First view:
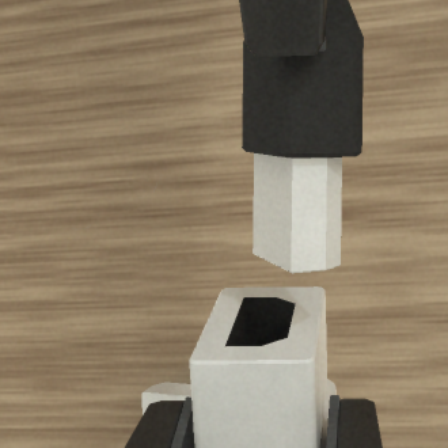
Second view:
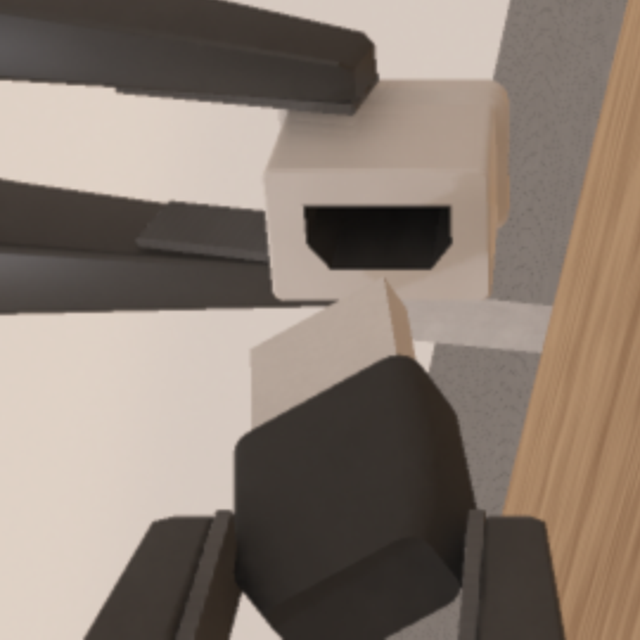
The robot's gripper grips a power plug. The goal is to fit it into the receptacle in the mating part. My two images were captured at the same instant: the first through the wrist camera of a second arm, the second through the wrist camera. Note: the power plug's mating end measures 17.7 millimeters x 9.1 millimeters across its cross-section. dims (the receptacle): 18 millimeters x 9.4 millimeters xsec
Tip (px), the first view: (298, 261)
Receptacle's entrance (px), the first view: (263, 320)
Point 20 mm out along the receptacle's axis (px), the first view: (258, 204)
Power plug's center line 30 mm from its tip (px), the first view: (300, 70)
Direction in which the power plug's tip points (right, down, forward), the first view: [-0.01, 1.00, 0.01]
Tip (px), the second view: (336, 337)
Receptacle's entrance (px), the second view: (378, 237)
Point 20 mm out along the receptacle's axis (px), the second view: (357, 333)
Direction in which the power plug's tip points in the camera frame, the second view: [-0.21, -0.43, 0.88]
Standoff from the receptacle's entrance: 12 mm
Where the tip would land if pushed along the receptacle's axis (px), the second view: (350, 282)
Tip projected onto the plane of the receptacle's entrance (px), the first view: (300, 330)

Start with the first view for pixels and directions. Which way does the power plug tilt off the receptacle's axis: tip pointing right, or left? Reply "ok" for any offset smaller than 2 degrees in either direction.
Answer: Left

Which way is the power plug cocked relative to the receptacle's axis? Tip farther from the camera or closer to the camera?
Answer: Closer

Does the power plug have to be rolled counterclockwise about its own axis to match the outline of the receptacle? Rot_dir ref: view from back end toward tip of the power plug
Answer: No

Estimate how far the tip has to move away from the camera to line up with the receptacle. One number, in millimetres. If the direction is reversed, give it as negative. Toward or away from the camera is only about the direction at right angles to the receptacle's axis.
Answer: 5

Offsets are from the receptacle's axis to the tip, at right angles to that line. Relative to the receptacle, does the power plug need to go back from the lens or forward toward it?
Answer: Back from the lens, 5 mm.
